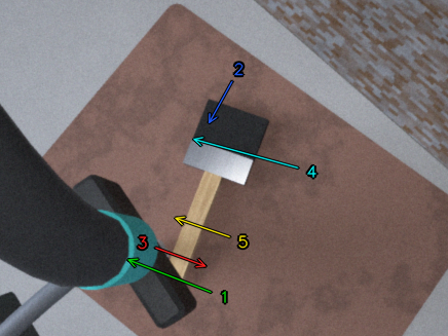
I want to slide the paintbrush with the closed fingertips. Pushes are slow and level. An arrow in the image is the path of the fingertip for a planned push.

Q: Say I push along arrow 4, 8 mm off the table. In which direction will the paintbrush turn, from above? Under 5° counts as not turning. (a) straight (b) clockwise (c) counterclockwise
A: c
